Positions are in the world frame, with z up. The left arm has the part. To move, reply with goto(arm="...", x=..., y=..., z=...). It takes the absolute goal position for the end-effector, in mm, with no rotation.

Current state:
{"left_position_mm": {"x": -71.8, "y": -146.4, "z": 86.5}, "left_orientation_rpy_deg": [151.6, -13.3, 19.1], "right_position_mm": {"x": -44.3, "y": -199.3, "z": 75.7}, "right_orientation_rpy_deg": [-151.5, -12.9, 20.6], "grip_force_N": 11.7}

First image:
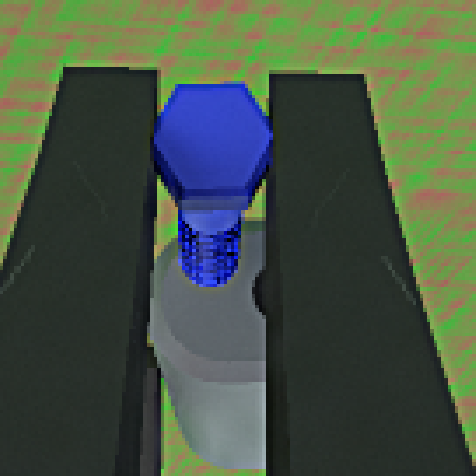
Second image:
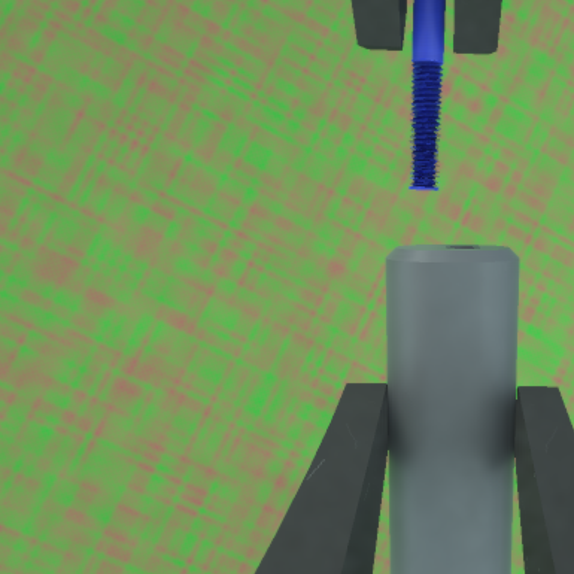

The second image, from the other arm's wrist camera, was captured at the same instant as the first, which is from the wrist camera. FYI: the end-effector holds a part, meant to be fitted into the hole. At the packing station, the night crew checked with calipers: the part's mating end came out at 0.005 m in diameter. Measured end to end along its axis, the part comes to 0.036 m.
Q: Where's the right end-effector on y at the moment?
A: -199.3 mm
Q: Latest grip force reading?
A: 11.7 N
